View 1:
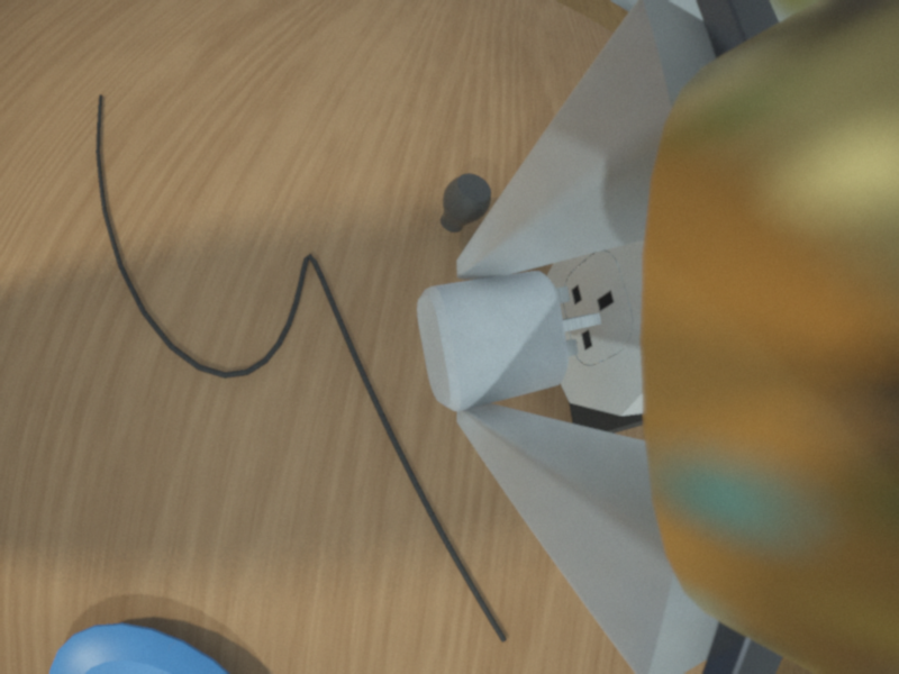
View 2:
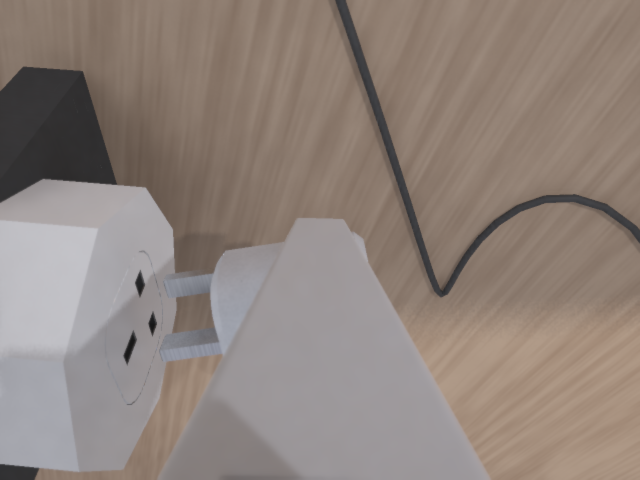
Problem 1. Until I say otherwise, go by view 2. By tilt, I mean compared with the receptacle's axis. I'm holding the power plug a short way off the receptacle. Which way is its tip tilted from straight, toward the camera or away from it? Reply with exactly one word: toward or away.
away

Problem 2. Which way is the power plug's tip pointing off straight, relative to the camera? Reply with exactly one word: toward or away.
away

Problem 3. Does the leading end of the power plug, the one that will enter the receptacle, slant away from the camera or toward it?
away

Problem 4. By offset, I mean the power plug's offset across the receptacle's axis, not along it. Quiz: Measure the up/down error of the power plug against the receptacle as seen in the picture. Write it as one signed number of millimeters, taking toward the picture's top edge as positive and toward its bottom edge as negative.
-0.8 mm

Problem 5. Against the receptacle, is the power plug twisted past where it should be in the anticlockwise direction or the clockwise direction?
clockwise

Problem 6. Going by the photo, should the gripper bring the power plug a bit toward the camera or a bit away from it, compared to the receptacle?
A bit away from the camera, 11.1 mm.

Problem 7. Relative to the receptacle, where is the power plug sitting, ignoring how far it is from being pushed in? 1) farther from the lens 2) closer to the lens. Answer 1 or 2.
2

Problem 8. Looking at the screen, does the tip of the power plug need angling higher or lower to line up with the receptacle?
Higher

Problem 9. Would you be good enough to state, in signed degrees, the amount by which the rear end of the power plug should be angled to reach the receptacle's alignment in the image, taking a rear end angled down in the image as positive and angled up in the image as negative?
+13°
